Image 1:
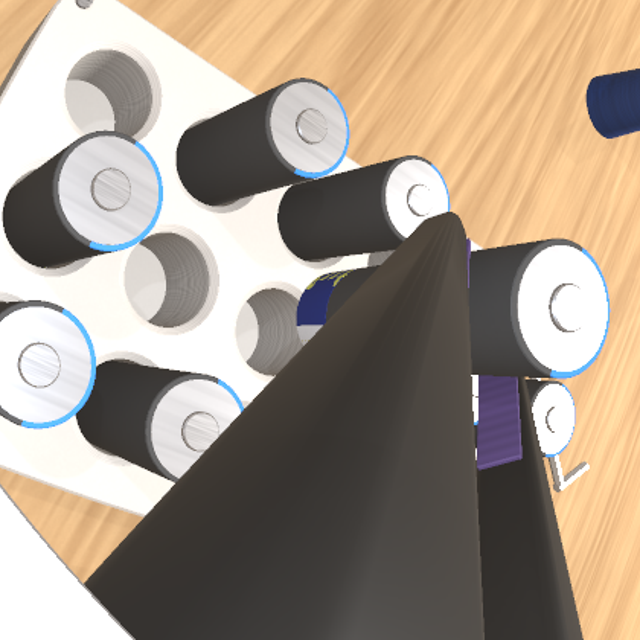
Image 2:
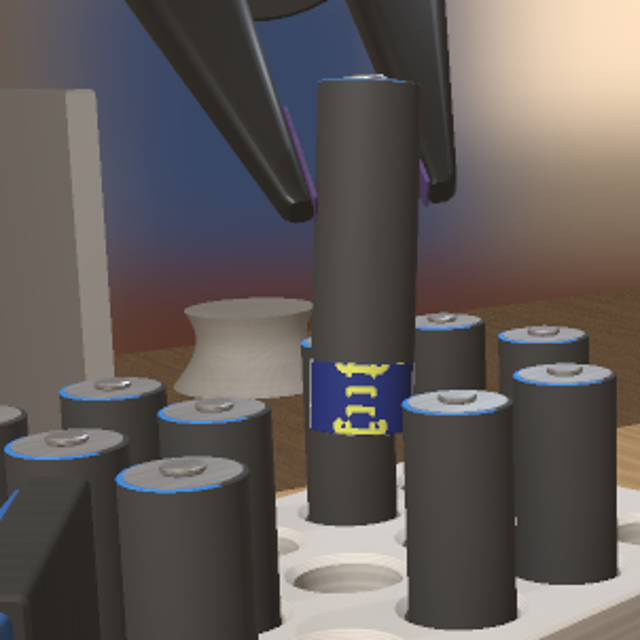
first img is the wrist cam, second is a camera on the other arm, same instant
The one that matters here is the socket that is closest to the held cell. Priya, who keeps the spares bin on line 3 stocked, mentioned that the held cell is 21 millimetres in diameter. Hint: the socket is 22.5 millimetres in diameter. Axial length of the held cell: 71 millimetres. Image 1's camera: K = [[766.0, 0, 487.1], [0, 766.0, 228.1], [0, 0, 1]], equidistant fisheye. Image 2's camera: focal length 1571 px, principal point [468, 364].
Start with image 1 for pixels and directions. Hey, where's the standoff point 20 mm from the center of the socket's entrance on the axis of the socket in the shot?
[321, 332]

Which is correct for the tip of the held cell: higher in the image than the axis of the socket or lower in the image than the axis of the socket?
Higher

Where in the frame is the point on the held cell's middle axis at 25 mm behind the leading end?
[399, 316]

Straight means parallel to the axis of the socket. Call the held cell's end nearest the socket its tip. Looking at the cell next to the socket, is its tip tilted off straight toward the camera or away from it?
Its tip is tilted off away from the camera.

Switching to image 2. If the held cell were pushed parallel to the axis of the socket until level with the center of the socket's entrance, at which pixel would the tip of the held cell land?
[366, 570]

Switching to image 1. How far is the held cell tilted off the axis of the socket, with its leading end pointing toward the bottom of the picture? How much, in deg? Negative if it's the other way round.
1

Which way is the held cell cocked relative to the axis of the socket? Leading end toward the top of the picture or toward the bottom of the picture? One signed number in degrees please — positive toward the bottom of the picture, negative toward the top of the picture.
1

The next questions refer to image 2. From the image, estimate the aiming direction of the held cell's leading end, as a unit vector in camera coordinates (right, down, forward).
[-0.03, 1.00, 0.08]

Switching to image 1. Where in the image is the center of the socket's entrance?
[277, 332]

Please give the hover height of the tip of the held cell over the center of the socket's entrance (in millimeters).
30.0

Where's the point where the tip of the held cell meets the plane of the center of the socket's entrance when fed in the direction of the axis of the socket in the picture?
[269, 320]

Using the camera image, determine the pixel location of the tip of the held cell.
[337, 319]

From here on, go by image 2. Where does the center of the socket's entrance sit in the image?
[347, 572]

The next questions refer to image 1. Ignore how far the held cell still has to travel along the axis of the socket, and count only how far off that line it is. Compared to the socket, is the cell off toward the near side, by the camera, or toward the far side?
Toward the near side, 2.4 mm.

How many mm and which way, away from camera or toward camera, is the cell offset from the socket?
2.4 mm toward the camera.

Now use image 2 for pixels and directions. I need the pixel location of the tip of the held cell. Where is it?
[361, 429]

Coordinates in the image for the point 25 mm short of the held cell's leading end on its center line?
[364, 307]

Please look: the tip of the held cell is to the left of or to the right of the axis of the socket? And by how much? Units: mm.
3.8 mm right

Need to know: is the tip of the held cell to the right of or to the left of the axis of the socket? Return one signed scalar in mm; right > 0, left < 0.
3.8
